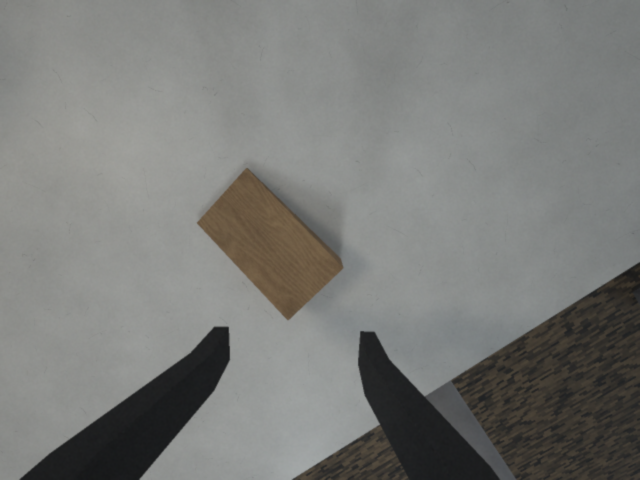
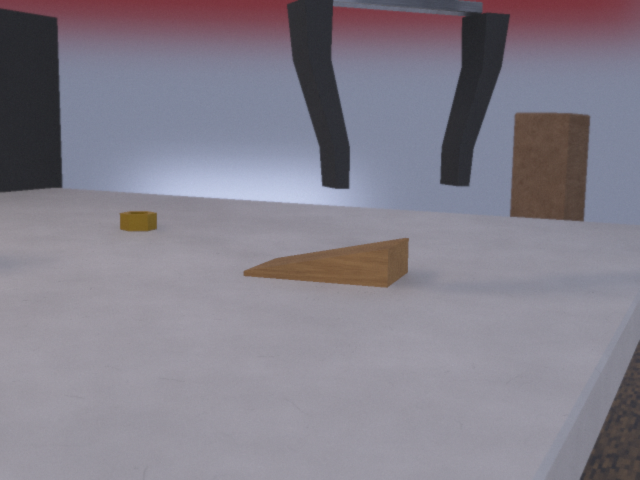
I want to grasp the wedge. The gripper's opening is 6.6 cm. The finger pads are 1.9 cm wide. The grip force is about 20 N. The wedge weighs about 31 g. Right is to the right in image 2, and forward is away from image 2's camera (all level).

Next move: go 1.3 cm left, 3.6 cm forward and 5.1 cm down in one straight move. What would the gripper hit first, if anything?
The wedge
